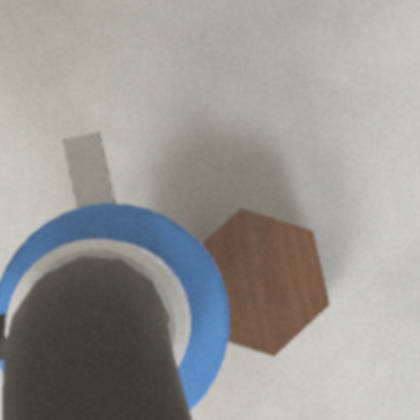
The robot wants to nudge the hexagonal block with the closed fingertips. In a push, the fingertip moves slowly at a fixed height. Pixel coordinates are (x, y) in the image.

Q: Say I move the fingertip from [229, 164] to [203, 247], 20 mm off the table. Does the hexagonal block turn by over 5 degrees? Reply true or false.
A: true
